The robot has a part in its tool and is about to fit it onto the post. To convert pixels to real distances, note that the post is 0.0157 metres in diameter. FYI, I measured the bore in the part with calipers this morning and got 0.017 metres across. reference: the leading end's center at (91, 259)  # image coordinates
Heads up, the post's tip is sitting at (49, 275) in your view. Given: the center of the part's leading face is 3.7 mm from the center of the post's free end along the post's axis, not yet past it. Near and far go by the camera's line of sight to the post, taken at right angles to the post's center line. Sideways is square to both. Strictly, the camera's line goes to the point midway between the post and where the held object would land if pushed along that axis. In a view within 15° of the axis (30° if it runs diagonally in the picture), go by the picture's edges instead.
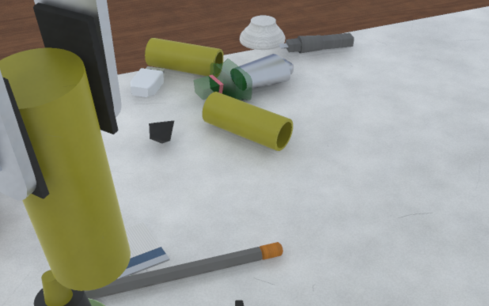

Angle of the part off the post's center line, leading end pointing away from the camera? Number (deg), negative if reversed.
8.6
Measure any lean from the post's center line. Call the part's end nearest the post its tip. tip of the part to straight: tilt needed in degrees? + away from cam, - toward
-8.6°
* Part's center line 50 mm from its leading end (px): (39, 101)
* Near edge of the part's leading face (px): (103, 287)
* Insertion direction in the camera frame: [0.16, 0.77, 0.61]
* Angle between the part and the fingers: 0.0 degrees
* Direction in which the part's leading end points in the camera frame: [0.10, 0.69, 0.72]
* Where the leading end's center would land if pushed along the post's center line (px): (94, 269)
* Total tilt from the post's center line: 8.6 degrees
